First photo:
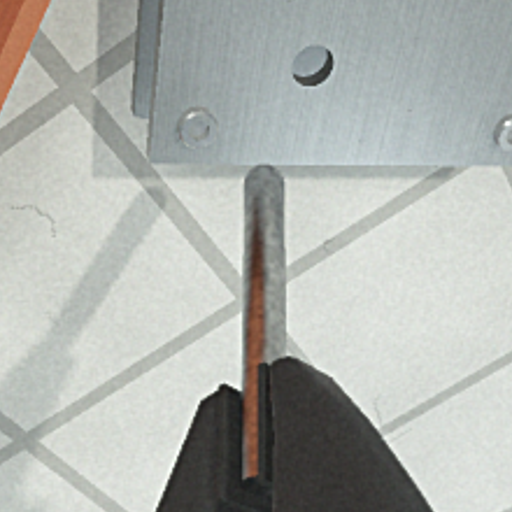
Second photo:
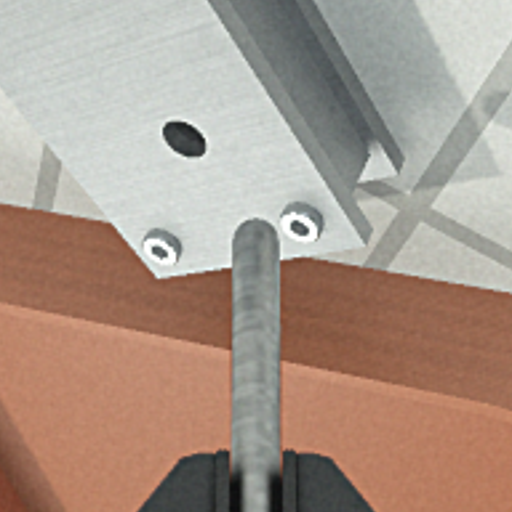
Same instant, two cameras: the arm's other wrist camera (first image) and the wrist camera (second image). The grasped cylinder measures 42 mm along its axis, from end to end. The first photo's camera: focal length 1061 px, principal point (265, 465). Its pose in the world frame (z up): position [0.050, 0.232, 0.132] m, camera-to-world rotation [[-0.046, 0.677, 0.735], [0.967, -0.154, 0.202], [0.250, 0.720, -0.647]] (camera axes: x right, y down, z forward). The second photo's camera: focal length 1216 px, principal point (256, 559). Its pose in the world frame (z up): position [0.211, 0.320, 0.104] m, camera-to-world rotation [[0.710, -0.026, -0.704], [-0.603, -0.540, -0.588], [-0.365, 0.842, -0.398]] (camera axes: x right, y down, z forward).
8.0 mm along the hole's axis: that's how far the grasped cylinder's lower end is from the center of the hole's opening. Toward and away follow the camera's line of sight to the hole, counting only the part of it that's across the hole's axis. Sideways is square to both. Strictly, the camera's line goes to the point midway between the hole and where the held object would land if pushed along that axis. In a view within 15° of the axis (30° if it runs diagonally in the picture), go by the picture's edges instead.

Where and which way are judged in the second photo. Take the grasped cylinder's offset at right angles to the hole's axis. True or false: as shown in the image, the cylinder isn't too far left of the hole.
True
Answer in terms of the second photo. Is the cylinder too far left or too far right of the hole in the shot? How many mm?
Right, 11 mm
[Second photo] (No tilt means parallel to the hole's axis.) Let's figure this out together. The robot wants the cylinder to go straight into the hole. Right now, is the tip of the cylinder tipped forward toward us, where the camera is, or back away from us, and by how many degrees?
Back away from us, 8 degrees.
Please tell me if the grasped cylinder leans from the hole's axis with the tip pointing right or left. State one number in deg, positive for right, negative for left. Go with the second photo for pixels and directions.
-20
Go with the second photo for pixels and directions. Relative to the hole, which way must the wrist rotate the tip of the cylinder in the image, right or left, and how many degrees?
Right, 20 degrees
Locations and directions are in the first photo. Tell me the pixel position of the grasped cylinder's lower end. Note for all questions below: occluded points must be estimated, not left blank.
(264, 169)
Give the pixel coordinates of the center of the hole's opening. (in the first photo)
(312, 66)
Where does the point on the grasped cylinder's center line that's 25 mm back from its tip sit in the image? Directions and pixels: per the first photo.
(264, 343)
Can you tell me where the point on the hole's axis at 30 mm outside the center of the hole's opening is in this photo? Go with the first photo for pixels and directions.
(393, 203)
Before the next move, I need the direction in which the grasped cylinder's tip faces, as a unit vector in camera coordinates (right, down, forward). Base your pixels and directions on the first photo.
[0.00, -0.90, 0.44]
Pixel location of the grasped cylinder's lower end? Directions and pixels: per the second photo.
(255, 224)
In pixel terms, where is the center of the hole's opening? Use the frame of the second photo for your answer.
(184, 139)
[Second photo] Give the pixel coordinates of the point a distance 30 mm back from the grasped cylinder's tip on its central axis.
(255, 466)
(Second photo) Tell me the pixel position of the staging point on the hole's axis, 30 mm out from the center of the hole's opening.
(68, 348)
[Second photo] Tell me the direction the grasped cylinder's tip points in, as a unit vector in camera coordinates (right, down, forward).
[0.00, -0.90, 0.44]
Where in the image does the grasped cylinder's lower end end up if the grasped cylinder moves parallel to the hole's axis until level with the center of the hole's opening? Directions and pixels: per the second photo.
(282, 171)
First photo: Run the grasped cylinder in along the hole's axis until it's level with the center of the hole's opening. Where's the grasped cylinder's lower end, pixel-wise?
(248, 135)
